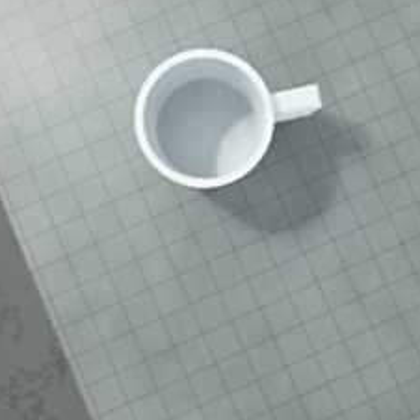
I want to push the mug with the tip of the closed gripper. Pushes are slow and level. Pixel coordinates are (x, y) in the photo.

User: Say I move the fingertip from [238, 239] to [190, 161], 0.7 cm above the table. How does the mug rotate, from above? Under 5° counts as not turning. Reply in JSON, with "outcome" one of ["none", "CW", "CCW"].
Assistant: {"outcome": "CW"}
